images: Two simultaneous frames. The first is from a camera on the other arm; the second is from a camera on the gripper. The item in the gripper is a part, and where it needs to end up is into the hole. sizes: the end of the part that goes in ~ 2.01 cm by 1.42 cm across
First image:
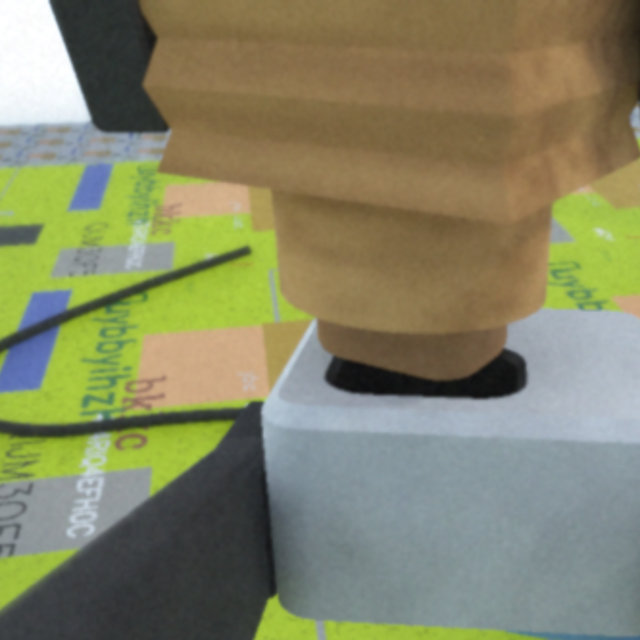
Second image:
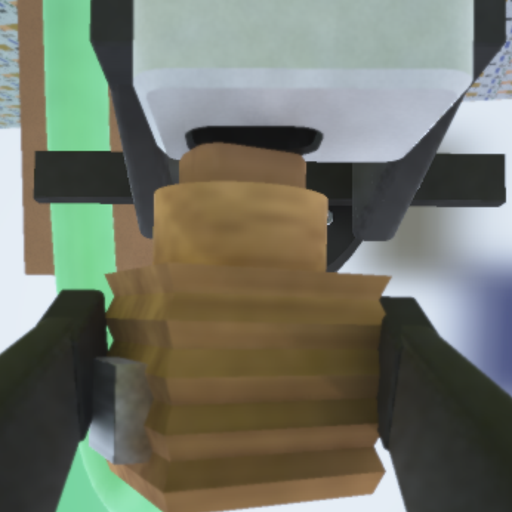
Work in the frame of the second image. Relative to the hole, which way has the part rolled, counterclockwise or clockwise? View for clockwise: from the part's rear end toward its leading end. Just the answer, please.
clockwise
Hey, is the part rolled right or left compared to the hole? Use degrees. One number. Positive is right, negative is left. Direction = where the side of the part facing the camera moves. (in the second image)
27
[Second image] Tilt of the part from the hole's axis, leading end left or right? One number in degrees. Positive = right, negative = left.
1
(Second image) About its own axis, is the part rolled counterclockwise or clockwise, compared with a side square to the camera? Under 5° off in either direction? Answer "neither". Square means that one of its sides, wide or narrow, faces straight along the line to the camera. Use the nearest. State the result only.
clockwise
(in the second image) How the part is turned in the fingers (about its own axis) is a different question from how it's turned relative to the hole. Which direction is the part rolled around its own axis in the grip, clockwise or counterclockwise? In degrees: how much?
clockwise, 27°
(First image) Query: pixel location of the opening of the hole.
(427, 368)
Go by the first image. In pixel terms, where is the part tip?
(412, 346)
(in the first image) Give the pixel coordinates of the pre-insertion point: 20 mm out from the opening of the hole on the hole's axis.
(429, 188)
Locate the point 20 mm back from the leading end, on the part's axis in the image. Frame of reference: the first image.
(410, 163)
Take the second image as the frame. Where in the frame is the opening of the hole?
(253, 142)
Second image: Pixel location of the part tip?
(242, 157)
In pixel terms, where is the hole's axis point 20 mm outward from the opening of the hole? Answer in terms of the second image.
(251, 260)
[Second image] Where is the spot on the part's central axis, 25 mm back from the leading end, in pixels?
(239, 305)
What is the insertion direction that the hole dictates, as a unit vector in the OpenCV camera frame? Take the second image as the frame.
[0.01, -1.00, 0.01]
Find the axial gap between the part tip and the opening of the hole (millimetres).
2.6 mm
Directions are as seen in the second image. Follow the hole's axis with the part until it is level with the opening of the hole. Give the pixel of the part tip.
(242, 142)
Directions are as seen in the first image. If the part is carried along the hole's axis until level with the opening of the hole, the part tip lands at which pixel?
(411, 367)
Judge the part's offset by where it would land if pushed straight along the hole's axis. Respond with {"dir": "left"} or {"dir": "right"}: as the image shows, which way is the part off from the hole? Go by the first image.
{"dir": "left"}
